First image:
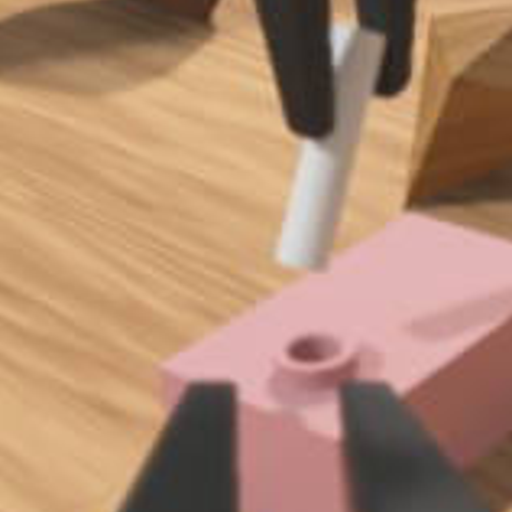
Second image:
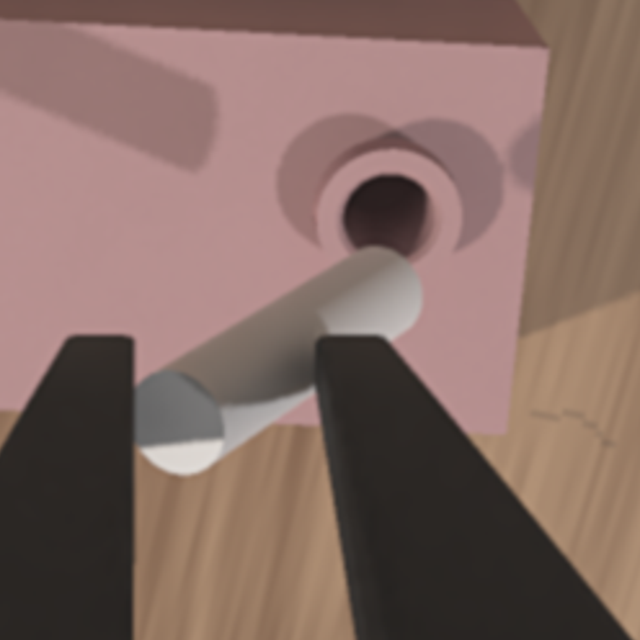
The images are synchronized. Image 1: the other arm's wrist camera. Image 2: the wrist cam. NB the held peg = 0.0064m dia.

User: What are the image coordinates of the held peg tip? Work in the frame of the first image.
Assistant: x=301, y=266
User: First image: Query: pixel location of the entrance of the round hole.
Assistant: x=314, y=347
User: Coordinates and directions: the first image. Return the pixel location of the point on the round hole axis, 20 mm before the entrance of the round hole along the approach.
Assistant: x=300, y=199
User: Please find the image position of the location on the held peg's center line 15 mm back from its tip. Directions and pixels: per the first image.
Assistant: x=331, y=145
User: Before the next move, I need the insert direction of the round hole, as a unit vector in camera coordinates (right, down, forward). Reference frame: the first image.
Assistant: [0.11, 0.85, 0.51]
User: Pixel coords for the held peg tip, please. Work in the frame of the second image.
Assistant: x=379, y=292
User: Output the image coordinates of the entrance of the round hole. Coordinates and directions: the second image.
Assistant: x=389, y=219
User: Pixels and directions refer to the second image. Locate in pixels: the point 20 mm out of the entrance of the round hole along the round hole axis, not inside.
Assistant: x=418, y=310
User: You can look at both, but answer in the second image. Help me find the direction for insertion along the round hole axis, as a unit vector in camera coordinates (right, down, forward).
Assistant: [0.00, -0.34, 0.94]
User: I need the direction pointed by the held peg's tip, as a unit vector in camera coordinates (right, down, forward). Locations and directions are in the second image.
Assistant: [0.49, -0.28, 0.83]
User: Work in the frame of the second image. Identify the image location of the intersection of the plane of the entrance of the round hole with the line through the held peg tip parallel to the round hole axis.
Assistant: x=366, y=248
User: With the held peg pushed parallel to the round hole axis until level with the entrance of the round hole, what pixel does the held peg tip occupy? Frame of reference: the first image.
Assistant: x=308, y=337
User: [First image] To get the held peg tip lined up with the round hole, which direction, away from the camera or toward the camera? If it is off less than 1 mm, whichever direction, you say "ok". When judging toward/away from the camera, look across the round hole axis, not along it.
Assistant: toward
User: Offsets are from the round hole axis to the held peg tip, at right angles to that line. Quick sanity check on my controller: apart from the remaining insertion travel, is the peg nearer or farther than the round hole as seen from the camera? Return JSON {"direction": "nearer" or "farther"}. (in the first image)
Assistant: {"direction": "farther"}
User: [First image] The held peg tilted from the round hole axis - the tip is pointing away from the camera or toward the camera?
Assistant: toward
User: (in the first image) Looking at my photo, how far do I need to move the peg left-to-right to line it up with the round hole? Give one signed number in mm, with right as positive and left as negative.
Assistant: +0.6 mm
